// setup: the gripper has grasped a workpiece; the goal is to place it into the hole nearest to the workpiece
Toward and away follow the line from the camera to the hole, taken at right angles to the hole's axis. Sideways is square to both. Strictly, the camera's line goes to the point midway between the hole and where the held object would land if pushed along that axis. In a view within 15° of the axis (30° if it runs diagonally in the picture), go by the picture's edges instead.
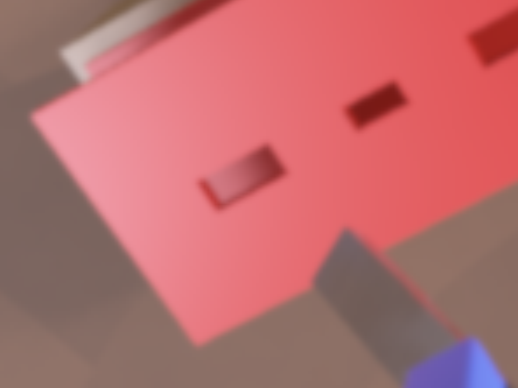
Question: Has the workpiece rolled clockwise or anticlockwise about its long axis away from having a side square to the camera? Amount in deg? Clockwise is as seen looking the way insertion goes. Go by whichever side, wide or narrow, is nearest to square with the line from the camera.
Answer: 18.7° anticlockwise
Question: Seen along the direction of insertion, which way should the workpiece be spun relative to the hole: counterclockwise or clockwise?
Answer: It should be spun clockwise.
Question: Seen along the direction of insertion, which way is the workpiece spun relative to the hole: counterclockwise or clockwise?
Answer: It's spun counterclockwise.
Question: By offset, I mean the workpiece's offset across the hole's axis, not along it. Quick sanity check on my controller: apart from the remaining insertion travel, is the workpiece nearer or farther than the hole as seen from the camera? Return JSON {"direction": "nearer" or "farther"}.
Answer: {"direction": "farther"}
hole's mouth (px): [374, 106]
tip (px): [336, 257]
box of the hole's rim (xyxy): [340, 79, 409, 132]
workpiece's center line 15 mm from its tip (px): [384, 308]
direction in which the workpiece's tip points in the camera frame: [-0.49, -0.33, 0.81]
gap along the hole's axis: 40 mm
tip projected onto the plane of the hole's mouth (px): [377, 145]
